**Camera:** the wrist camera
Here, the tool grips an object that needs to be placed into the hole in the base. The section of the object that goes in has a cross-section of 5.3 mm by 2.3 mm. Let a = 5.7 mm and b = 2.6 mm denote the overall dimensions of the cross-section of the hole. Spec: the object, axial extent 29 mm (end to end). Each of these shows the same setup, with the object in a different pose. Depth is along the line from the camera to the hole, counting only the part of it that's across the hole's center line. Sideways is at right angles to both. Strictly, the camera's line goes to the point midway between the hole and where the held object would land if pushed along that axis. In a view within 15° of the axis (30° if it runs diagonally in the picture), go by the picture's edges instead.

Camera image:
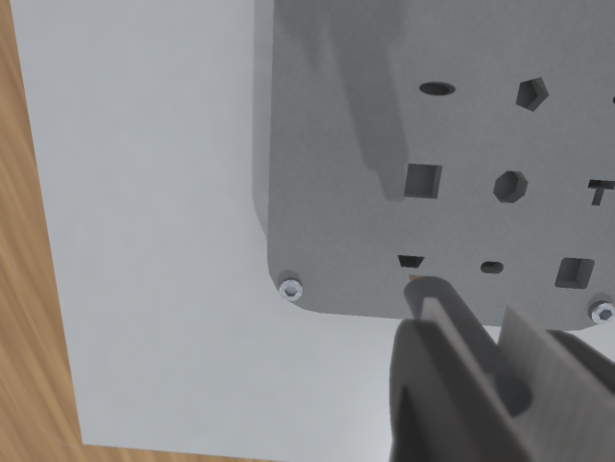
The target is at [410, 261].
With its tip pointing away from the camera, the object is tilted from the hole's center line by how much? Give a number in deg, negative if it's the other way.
0

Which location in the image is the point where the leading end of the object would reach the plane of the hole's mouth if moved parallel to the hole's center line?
[410, 261]

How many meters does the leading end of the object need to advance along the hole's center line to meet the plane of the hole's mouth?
0.0093 m

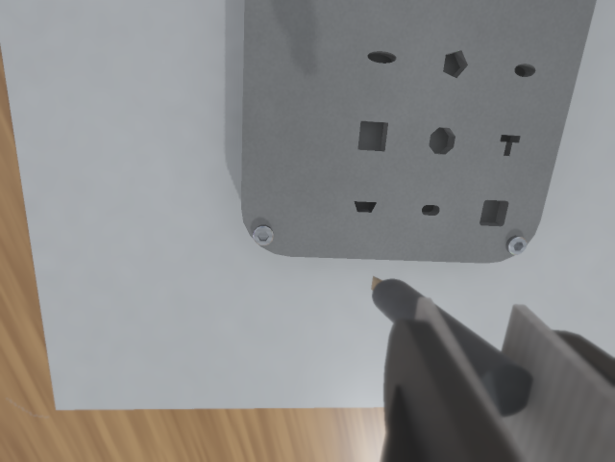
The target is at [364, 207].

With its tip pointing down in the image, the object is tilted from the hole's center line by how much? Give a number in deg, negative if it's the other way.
1

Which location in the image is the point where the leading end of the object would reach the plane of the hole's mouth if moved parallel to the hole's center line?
[351, 241]

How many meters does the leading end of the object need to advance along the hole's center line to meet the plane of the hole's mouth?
0.0260 m

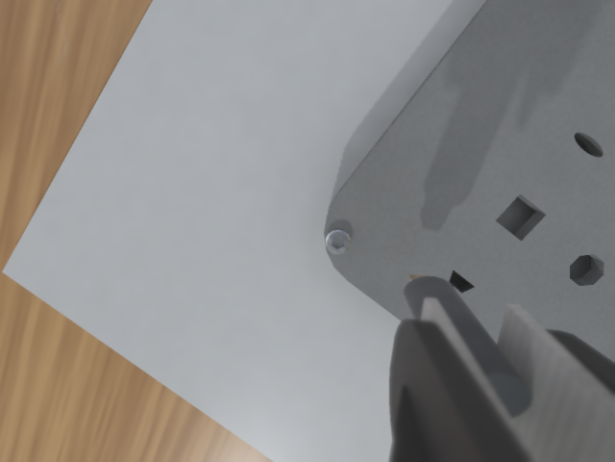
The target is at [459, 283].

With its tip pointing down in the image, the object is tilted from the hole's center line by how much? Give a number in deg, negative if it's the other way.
-5

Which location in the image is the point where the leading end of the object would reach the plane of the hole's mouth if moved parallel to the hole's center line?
[414, 270]

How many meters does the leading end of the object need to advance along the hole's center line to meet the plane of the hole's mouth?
0.0063 m

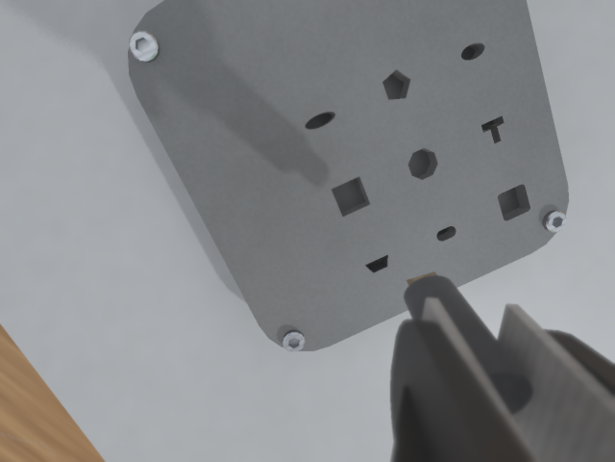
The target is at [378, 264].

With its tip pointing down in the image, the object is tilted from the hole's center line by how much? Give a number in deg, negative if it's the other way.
-4

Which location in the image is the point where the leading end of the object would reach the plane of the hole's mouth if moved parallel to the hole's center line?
[393, 256]

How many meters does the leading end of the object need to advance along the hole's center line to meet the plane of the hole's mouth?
0.0149 m

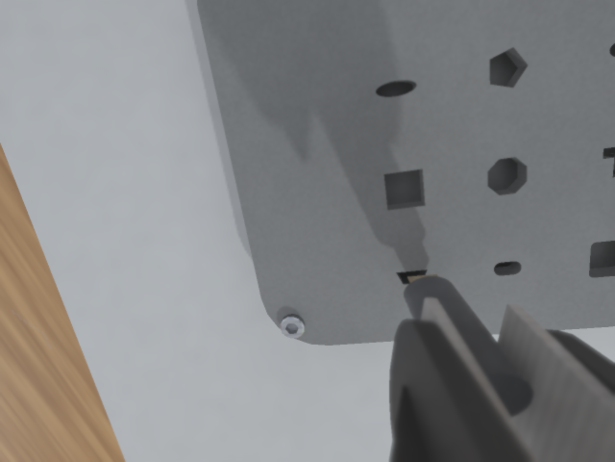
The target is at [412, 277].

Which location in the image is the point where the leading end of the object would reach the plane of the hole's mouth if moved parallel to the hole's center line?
[420, 277]

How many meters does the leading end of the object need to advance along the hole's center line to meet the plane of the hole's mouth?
0.0016 m

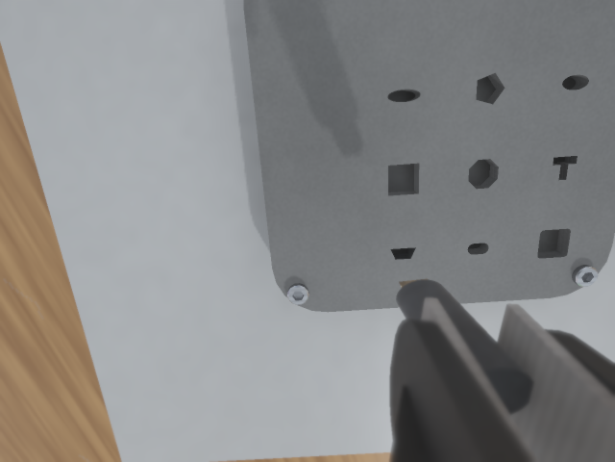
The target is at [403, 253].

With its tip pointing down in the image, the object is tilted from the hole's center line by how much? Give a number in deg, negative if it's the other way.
3

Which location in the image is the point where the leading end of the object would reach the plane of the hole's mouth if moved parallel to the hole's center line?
[393, 254]

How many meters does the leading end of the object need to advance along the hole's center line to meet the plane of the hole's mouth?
0.0158 m

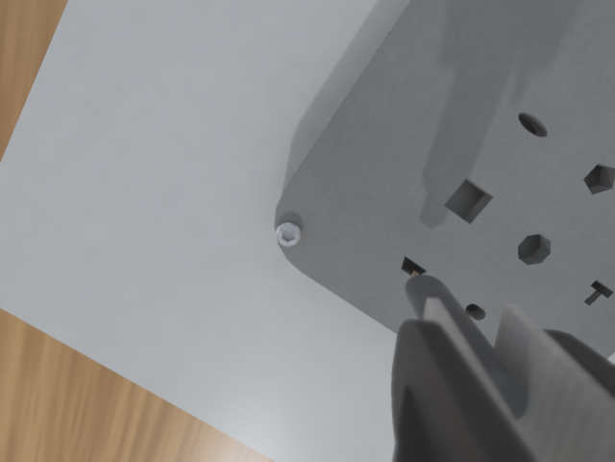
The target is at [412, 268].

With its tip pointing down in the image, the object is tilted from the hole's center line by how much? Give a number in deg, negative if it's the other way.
0

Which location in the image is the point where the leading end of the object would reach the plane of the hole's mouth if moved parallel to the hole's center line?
[411, 268]

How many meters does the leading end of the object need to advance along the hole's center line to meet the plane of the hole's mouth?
0.0066 m

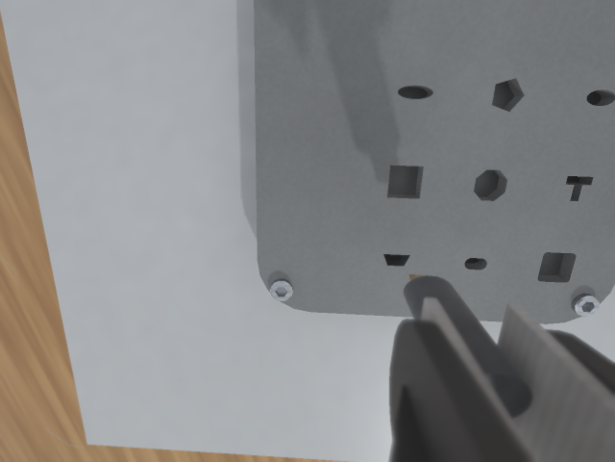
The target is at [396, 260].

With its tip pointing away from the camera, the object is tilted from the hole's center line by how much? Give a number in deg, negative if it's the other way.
0

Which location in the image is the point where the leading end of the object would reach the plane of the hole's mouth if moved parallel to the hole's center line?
[408, 257]

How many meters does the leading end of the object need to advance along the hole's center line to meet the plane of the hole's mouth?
0.0113 m
